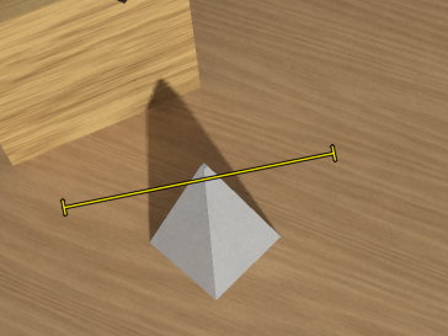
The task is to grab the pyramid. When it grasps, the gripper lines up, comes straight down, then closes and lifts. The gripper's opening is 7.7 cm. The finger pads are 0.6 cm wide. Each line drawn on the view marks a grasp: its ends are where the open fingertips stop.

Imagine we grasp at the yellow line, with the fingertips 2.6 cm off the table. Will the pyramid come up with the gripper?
No.
